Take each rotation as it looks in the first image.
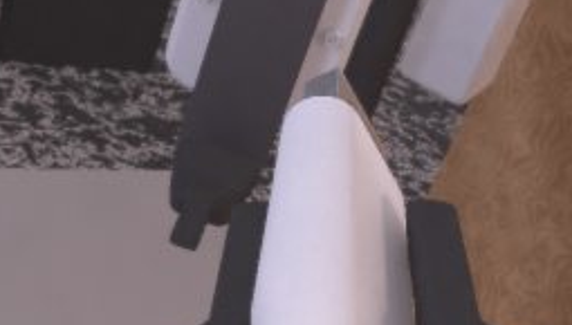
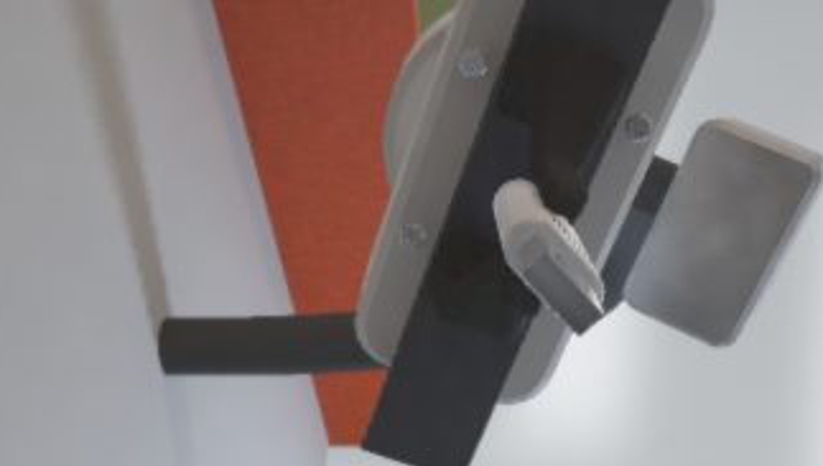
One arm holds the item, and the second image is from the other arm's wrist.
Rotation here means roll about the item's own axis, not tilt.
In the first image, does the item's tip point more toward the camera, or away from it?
away
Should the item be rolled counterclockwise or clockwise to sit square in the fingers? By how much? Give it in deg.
clockwise, 27 degrees
